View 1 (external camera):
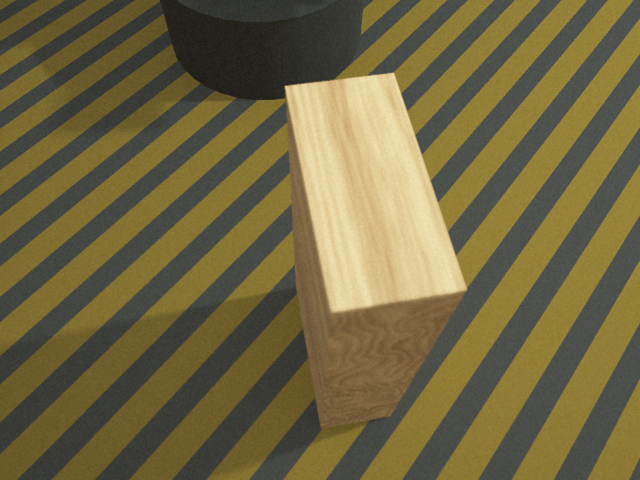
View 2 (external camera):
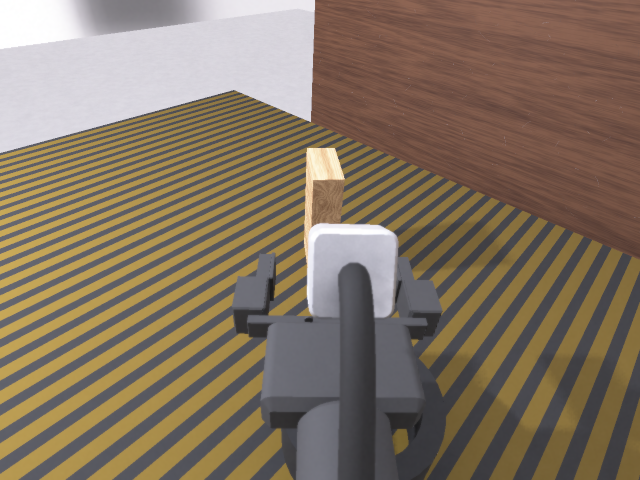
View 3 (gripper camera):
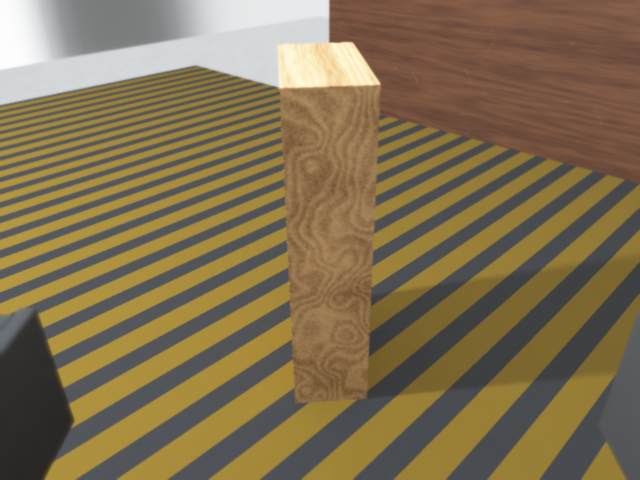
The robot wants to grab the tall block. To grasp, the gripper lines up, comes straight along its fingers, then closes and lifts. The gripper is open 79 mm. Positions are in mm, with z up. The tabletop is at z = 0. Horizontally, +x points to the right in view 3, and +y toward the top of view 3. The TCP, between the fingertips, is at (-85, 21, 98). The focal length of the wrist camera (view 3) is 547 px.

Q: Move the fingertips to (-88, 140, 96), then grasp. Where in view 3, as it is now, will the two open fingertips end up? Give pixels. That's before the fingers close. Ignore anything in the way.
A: (195, 118) and (433, 117)

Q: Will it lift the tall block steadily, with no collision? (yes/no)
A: yes

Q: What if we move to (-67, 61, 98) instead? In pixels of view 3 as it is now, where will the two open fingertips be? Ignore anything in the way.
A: (223, 233) and (611, 233)
